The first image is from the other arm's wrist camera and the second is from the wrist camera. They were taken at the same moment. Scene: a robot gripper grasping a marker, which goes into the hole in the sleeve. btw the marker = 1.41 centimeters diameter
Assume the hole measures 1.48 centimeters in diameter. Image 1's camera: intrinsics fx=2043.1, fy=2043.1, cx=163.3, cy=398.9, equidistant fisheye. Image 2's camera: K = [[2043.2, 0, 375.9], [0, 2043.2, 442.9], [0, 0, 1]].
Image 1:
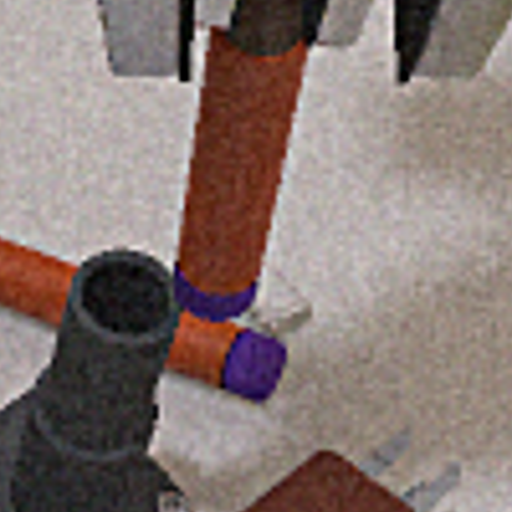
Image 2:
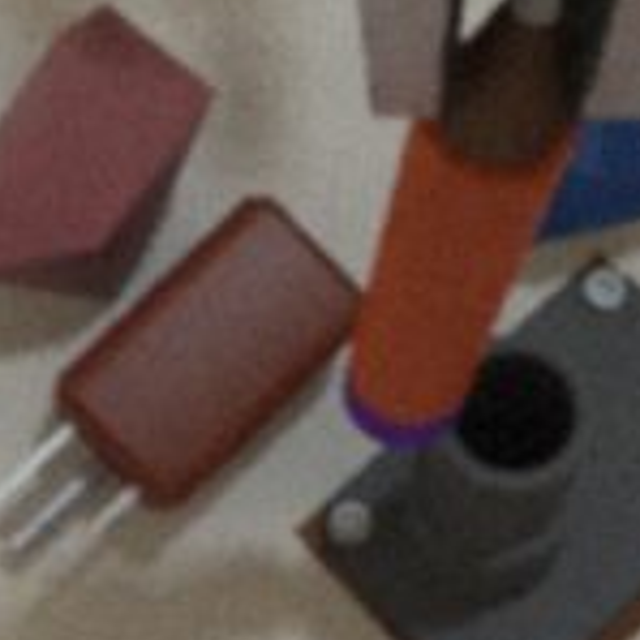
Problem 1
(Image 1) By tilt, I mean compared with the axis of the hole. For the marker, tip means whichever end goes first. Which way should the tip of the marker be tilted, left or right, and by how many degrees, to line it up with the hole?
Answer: Left, 5 degrees
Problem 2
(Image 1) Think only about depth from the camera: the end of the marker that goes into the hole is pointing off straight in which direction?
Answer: Away from the camera
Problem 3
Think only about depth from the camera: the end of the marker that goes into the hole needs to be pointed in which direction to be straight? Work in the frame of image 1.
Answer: Toward the camera
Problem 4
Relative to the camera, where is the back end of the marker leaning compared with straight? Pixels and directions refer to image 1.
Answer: Toward the camera
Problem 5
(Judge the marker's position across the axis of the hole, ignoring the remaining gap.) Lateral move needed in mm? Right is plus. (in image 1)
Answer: -13 mm
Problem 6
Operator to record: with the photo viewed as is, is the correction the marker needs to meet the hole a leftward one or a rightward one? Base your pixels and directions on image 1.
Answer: Leftward
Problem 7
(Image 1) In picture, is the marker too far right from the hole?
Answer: Yes
